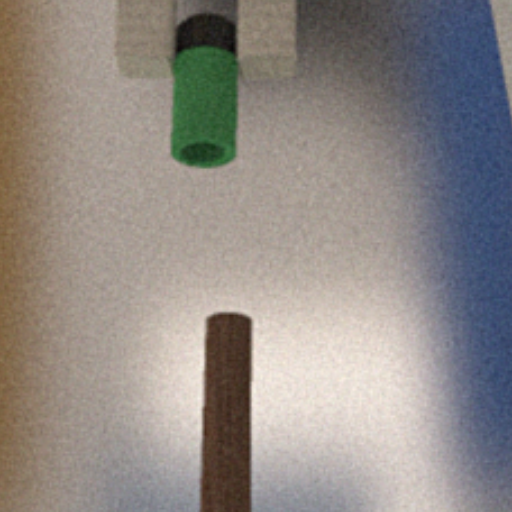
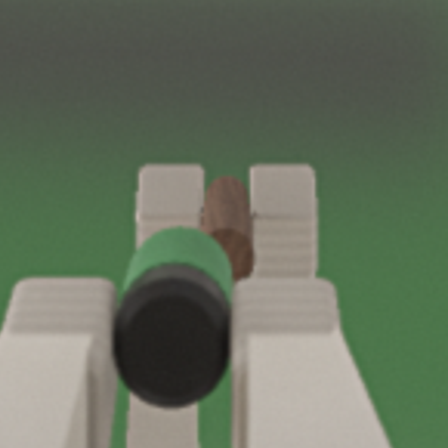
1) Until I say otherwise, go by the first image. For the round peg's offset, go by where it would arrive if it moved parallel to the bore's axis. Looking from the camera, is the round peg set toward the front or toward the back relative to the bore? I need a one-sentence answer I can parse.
It is set toward the front.
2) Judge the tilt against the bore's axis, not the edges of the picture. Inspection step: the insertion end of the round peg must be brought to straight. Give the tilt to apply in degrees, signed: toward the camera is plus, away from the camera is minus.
3.5°
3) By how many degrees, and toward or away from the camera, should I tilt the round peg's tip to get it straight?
3.5 degrees, toward the camera.
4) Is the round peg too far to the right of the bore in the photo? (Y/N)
Y
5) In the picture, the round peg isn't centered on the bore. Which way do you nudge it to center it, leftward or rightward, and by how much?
Leftward, 4.4 mm
